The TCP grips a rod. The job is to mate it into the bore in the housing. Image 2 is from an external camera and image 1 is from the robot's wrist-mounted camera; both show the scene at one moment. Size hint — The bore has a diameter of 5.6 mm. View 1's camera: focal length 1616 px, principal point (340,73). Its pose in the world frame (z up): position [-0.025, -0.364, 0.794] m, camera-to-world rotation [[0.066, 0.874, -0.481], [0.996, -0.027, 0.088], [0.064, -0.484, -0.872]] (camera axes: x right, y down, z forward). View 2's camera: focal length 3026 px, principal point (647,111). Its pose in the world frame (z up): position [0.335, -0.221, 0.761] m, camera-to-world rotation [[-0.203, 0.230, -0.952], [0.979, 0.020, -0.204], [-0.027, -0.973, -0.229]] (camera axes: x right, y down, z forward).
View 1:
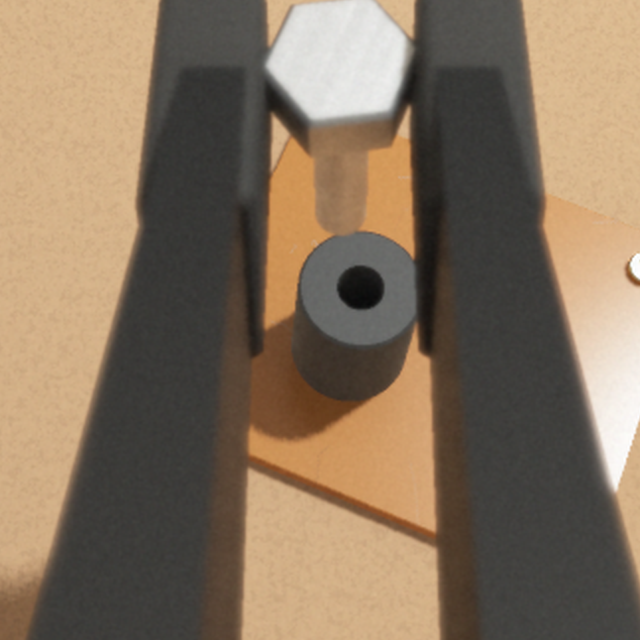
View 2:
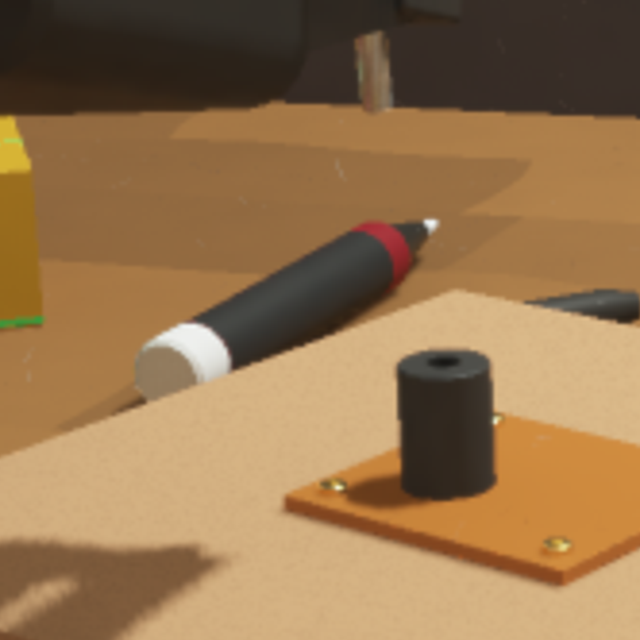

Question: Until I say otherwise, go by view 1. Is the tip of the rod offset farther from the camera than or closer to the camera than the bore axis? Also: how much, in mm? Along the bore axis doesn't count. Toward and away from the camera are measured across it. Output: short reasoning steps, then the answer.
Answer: View 1: tip at (340,214), bore at (360,287)
View 2: tip at (378,110), bore at (443,362)
Let g be the gap along the axis, d the offset away from view 1's camera, and s the offset to the right in view 1
s ≈ -3.4 mm
In view 1 it looks 6.1 mm out along the axis: 0.37 g + 0.93 d + 0.02 s = 6.1
In view 2 it looks 37.6 mm out along the axis: 0.95 g + 0.27 d - 0.15 s = 37.6
Solving: g = 41.9 mm, d = -10.0 mm
=> 10.0 mm closer

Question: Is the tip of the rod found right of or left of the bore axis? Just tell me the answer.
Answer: left

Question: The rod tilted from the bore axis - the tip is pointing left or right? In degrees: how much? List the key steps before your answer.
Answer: Tip at (340,214)
20 mm back along its center line: (340,112)
If it were straight, that would be at (356,112)
The difference has a component of 15.7 px left
At about 12.47 px/mm, that's 15.7 / 12.47 = 1.3 mm
Its top leans asin(1.3 / 20) = 4° that way, so its tip points right
=> 4 degrees right

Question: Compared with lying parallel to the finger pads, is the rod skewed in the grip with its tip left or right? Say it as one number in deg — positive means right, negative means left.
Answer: 0

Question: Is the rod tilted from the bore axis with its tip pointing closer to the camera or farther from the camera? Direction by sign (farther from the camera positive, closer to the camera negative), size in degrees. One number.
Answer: 1
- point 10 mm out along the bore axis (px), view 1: (367,254)
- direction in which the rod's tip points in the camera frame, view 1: [0.00, 0.48, 0.88]
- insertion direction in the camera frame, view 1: [-0.06, 0.48, 0.87]
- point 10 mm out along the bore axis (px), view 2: (440,299)
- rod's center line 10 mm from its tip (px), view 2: (370,44)
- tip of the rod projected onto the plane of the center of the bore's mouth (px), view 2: (391,379)
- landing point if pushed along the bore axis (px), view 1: (317,364)

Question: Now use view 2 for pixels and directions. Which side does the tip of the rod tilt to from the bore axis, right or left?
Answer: right
